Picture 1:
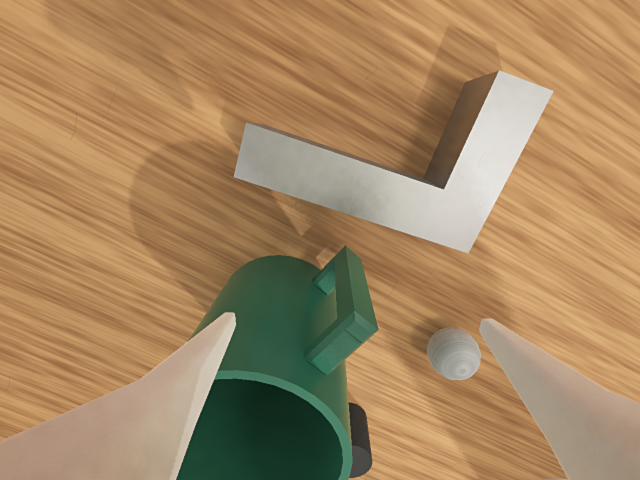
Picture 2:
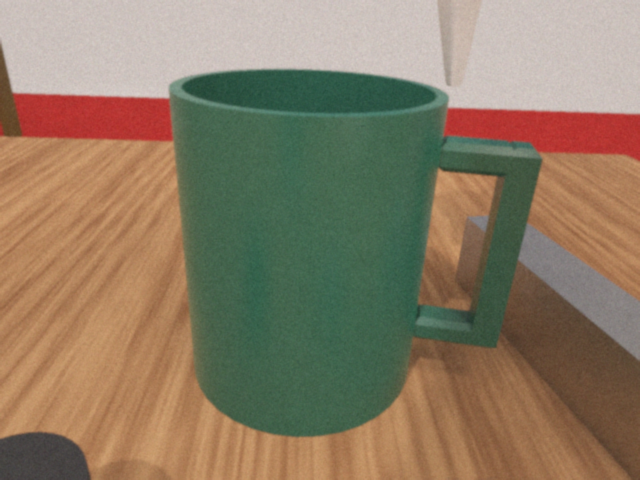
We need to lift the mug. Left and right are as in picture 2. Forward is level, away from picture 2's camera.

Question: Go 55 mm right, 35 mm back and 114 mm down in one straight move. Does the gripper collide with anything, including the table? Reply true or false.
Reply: true
